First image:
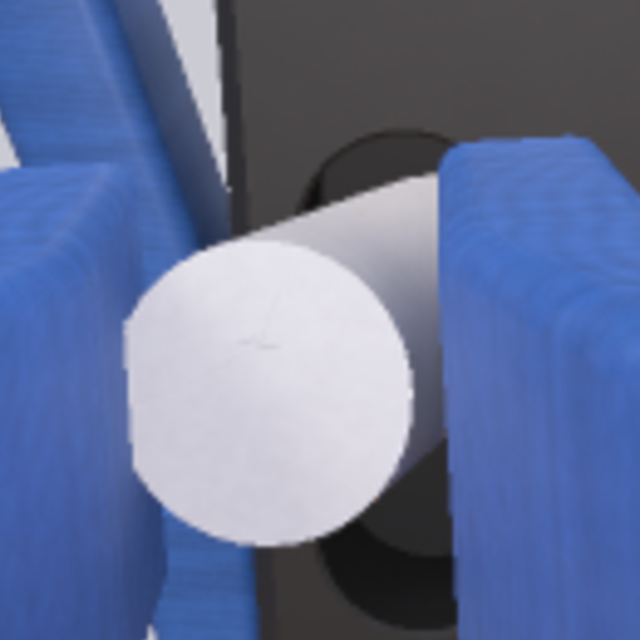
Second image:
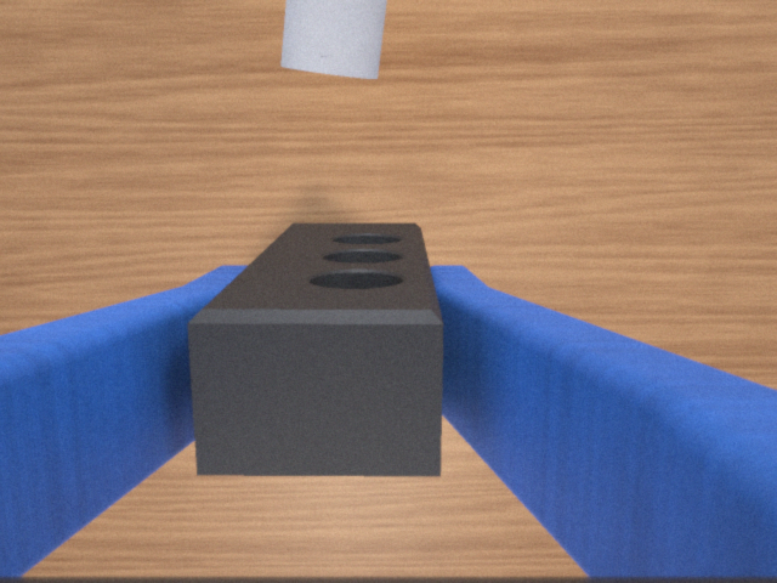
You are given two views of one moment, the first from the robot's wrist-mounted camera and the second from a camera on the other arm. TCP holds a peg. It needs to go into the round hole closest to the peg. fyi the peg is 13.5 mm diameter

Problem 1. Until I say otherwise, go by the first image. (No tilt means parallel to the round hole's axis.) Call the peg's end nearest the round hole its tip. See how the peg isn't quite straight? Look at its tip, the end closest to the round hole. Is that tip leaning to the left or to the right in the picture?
Right
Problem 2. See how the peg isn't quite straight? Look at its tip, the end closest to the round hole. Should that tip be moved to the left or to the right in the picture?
Left
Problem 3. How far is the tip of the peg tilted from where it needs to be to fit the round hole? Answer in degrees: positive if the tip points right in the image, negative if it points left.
+8°
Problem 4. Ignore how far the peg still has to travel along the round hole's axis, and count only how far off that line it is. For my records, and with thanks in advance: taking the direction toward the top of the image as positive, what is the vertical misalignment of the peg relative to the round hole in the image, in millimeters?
+2.0 mm
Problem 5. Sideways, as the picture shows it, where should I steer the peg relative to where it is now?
Further left
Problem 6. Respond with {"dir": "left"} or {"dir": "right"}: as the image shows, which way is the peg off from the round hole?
{"dir": "right"}
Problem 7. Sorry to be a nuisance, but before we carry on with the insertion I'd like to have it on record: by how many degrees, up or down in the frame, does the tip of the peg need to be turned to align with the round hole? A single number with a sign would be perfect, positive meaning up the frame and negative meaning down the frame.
+4°
